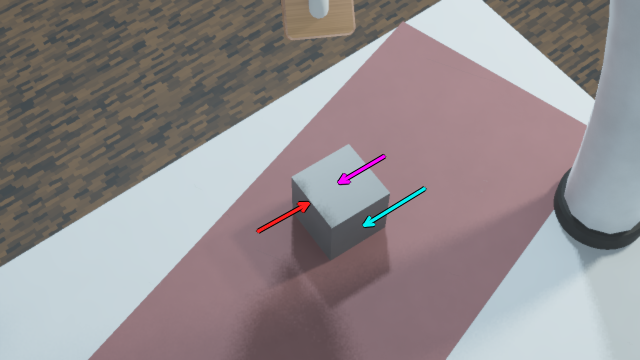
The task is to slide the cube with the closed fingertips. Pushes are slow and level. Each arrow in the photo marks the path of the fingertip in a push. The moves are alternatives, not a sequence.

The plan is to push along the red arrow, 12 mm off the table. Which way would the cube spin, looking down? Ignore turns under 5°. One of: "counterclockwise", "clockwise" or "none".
clockwise

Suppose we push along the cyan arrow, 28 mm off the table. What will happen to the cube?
It slides, and turns clockwise by about 45° (seen from above).

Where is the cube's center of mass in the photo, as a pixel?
(339, 202)
